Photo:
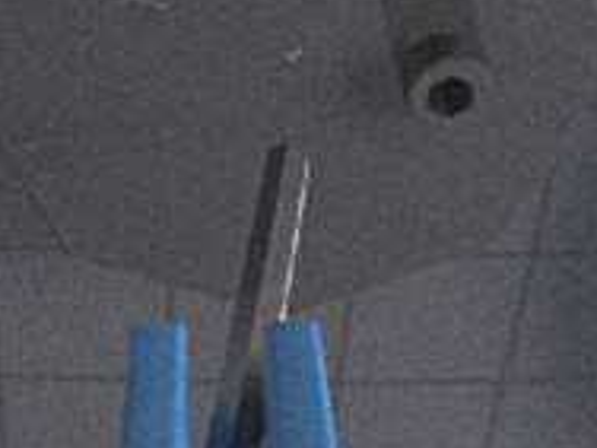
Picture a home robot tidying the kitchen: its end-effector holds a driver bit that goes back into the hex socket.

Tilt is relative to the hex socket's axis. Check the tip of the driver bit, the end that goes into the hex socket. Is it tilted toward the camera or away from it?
Away from it
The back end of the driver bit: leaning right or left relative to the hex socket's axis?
left
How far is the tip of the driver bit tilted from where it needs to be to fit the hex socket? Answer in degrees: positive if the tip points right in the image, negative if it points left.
+9°
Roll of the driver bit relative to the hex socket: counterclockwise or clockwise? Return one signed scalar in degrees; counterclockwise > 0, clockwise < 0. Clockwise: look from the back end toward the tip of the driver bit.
0
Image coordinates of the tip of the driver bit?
[288, 159]
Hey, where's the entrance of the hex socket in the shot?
[450, 97]
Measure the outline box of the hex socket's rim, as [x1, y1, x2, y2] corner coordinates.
[426, 76, 473, 117]
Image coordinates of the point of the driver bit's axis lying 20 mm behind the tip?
[261, 302]
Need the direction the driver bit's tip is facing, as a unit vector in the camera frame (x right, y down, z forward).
[0.14, -0.43, 0.89]
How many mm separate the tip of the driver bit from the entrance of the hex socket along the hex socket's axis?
6.3 mm
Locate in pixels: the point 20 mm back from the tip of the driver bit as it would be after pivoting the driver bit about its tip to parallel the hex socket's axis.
[304, 313]
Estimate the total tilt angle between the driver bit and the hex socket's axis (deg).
10°
